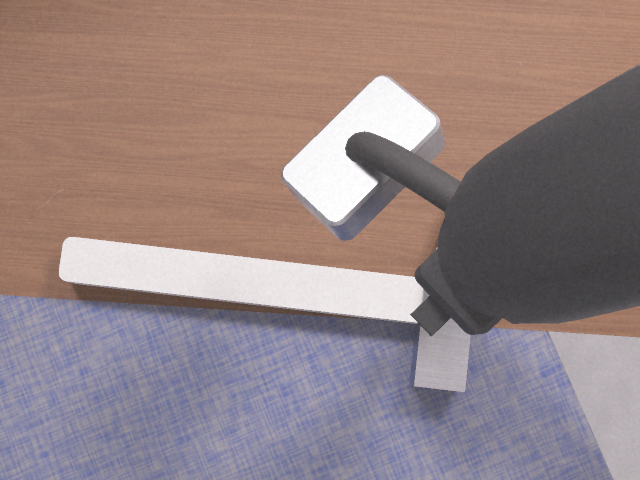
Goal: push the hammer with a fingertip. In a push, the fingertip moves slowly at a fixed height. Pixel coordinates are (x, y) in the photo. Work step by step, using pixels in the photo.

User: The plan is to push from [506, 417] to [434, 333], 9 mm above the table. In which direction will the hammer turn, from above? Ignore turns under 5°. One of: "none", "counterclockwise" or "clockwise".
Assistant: Center of mass: [421, 307]
Looking along the push, its line passes 4 mm left of the center of mass.
The fingertip meets that side 43° from head-on, so it slides along it, and the force ends up left of the center of mass.
That turns it clockwise.
Answer: clockwise
